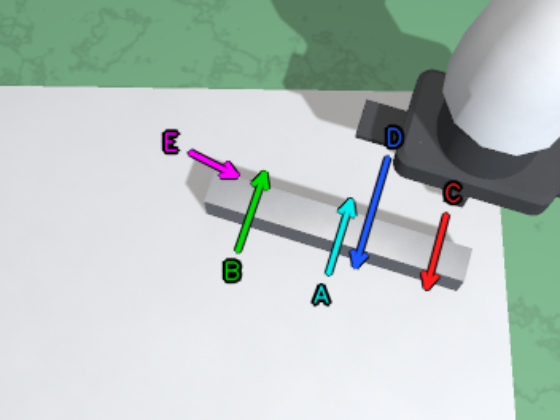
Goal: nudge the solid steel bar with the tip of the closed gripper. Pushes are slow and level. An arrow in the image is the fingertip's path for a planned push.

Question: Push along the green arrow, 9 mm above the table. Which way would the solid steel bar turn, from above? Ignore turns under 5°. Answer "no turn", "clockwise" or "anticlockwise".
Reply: clockwise
